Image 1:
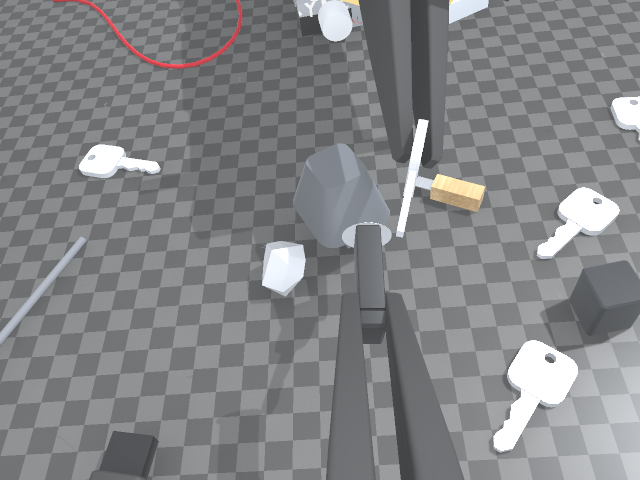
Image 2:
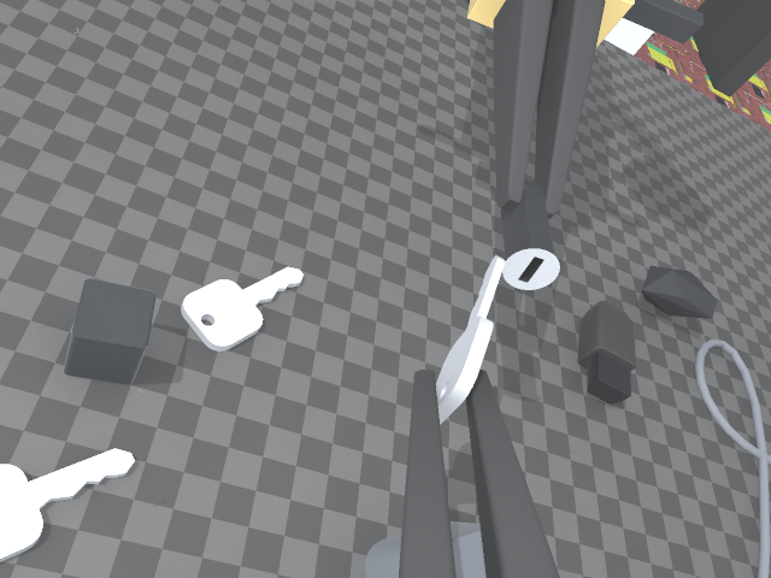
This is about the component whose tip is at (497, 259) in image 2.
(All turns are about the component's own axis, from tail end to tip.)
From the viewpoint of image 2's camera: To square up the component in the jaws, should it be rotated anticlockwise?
yes
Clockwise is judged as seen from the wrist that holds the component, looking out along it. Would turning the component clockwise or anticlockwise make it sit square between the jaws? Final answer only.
anticlockwise
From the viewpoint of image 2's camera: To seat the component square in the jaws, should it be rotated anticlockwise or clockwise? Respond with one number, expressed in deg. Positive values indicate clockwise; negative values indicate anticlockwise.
-19
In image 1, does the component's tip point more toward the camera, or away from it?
toward
